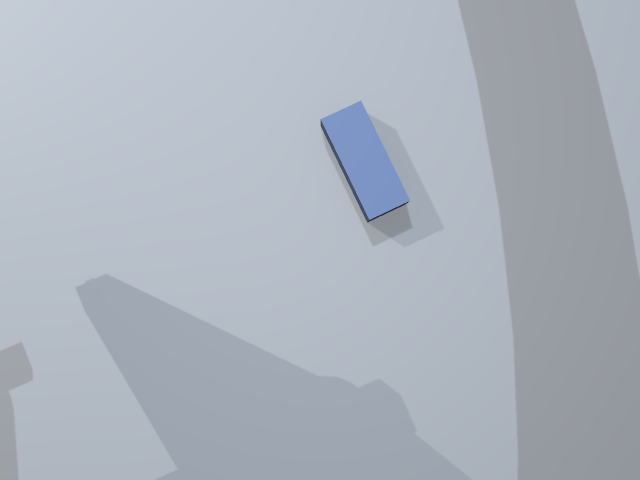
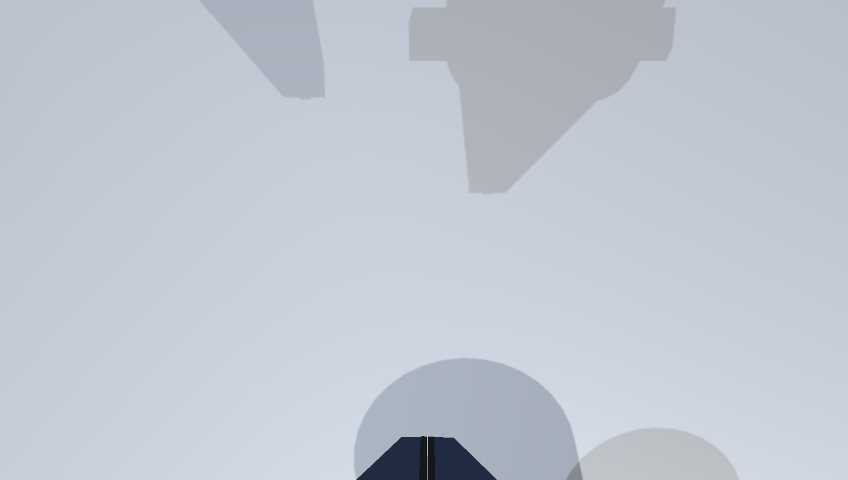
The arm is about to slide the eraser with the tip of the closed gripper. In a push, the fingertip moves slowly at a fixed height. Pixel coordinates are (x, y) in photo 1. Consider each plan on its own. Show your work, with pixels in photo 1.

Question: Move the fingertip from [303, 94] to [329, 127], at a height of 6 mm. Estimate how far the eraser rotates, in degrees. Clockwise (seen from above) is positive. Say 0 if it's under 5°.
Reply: Center of mass: [364, 162]
Looking along the push, its line passes 3 mm right of the center of mass.
That leaves almost no lever to turn it.
Answer: 0

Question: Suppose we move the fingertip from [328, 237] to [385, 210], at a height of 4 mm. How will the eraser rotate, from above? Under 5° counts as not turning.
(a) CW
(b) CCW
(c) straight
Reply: Center of mass: [364, 162]
Looking along the push, its line passes 27 mm right of the center of mass.
Pushing on the right turns it counterclockwise.
Answer: b

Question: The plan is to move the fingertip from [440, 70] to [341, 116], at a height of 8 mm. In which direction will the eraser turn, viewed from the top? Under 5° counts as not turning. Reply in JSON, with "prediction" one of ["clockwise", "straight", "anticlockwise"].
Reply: Center of mass: [364, 162]
Looking along the push, its line passes 26 mm right of the center of mass.
Pushing on the right turns it counterclockwise.
Answer: {"prediction": "anticlockwise"}

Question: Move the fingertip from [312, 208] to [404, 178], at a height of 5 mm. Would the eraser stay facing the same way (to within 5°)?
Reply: Center of mass: [364, 162]
Looking along the push, its line passes 15 mm right of the center of mass.
Pushing on the right turns it counterclockwise.
Answer: No

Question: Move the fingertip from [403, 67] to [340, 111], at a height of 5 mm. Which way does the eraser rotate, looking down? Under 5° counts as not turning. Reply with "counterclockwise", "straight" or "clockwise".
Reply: Center of mass: [364, 162]
Looking along the push, its line passes 29 mm right of the center of mass.
Pushing on the right turns it counterclockwise.
Answer: counterclockwise
